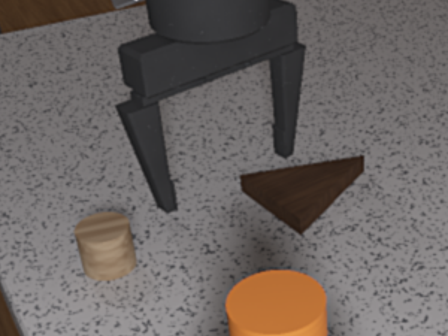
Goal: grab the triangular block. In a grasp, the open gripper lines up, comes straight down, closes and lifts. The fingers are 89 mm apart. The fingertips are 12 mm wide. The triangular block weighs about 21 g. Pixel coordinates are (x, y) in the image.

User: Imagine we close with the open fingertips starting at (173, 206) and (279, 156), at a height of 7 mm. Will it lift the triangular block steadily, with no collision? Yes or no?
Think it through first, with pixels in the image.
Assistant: Way in: clear.
Between the pads: nothing. They close 2 mm to the side of it.
Answer: No
